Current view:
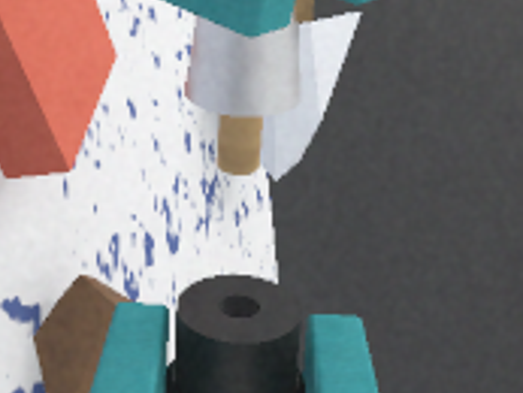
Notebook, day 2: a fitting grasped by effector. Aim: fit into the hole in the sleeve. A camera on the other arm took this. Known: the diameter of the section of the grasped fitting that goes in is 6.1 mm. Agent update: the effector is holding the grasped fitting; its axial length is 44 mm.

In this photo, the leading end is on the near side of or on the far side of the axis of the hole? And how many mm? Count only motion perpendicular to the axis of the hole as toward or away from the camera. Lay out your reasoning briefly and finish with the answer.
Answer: Leading end at [238, 166], hole at [238, 306]
Gap along the axis ≈ 23.8 mm
Pushed straight in, it lands at [230, 312]
Its miss has a component of 6.3 px to the near side
Scale that way ≈ 3.63 px/mm
Offset = 6.3 / 3.63 = 1.7 mm
=> 1.7 mm to the near side

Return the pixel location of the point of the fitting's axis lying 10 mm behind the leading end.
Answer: [242, 101]

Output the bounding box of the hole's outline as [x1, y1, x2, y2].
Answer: [218, 295, 259, 318]

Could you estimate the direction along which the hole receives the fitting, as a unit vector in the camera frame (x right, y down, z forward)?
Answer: [-0.03, 0.95, 0.31]

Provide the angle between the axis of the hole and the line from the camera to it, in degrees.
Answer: 58

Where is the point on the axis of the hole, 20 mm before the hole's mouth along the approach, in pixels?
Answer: [245, 186]

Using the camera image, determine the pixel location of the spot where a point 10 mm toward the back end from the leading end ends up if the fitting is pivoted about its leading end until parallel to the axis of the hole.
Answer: [241, 99]
